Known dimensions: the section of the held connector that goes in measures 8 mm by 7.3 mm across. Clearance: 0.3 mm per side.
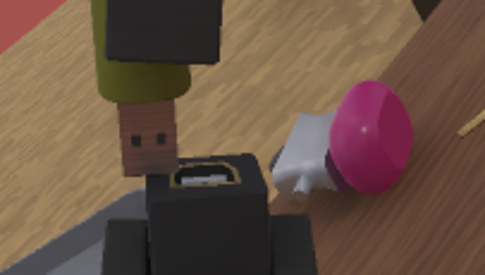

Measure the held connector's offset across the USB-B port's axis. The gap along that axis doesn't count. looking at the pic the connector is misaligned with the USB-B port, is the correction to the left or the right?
to the right
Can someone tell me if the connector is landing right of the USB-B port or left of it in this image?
It's landing left of it.
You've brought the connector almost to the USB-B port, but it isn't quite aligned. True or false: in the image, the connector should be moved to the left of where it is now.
False
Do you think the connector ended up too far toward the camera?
No
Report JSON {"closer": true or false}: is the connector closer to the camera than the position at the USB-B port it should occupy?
{"closer": false}
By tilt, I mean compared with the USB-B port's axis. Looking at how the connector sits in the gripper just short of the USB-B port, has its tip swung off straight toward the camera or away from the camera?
Its tip has swung 5° away from the camera.
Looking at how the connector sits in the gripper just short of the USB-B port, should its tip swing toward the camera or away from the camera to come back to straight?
Its tip should swing 5° toward the camera.
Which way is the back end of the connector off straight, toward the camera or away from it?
Toward the camera, by 5°.
